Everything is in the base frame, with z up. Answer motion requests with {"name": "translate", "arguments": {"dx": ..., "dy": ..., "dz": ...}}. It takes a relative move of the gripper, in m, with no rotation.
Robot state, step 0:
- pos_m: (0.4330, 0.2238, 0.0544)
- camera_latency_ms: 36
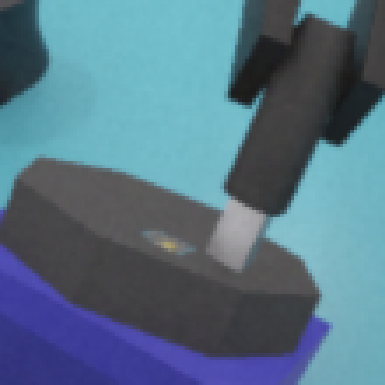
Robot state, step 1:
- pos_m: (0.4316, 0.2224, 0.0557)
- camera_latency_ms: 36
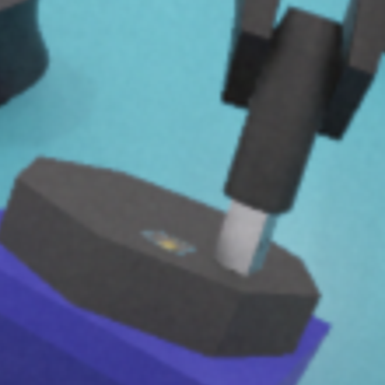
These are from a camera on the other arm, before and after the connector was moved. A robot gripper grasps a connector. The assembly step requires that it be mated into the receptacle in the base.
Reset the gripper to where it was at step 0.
{"name": "translate", "arguments": {"dx": 0.0014, "dy": 0.0014, "dz": -0.0013}}

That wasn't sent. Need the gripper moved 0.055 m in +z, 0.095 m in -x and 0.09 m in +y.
{"name": "translate", "arguments": {"dx": -0.0950, "dy": 0.0900, "dz": 0.0550}}
